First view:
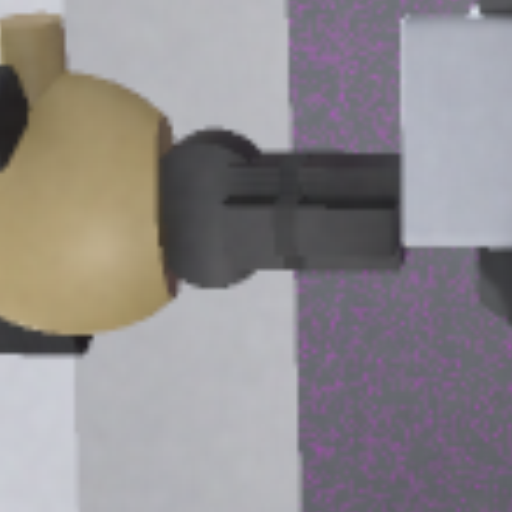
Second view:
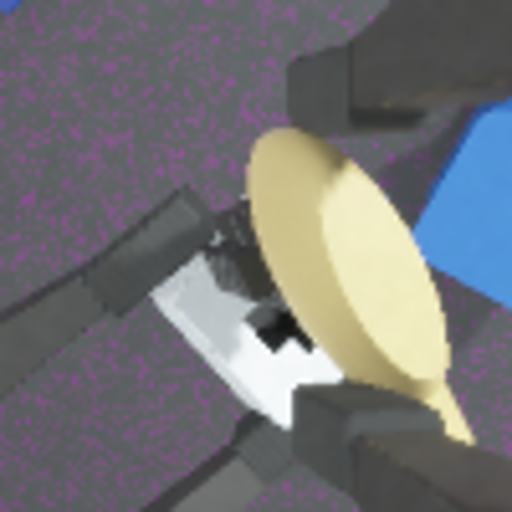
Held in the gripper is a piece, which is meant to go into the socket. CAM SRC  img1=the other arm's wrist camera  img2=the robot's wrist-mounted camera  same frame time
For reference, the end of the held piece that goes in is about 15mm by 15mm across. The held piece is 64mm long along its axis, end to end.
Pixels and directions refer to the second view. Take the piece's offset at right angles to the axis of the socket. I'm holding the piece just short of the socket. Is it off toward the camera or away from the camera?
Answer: It's off toward the camera.
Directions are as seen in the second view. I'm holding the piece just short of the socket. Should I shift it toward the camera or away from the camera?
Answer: I should shift it away from the camera.
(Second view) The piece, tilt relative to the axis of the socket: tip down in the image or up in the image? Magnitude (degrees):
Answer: Up, 1 degree
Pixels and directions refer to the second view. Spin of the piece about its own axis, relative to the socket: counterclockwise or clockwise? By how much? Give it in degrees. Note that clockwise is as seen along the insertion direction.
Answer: Clockwise, 14 degrees
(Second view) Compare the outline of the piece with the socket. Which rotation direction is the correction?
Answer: Counterclockwise
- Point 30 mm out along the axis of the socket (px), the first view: (206, 124)
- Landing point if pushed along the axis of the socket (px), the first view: (419, 213)
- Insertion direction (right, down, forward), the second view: [-0.28, 0.03, 0.96]
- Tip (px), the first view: (402, 213)
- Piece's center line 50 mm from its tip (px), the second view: (347, 268)
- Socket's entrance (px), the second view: (293, 303)
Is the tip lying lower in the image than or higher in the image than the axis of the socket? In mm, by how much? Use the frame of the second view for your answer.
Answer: Higher, 7.1 mm
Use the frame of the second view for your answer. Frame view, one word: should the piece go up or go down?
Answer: down
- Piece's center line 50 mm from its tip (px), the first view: (51, 204)
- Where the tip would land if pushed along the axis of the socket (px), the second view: (246, 248)
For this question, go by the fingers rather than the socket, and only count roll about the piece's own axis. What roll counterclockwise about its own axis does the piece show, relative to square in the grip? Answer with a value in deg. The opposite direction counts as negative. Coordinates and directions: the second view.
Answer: 27
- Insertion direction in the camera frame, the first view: [1.00, 0.00, -0.07]
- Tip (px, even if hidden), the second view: (249, 248)
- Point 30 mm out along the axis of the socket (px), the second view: (350, 319)
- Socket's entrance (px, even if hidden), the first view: (418, 125)
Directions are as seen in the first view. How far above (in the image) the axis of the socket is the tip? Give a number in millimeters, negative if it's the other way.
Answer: -12.1
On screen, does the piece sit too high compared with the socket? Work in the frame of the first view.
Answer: No
